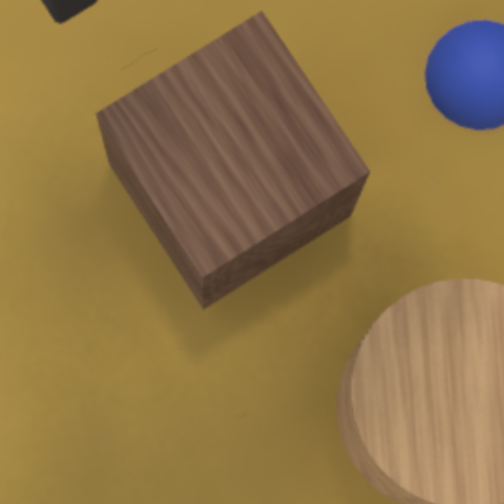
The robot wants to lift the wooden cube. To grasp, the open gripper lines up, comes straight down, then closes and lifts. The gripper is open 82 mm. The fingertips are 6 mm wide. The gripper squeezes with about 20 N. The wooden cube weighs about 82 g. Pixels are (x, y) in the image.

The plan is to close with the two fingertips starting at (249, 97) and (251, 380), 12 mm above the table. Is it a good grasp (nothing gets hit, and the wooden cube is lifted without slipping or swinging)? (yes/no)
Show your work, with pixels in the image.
Way in: a finger hits the wooden cube at (267, 22).
Answer: no
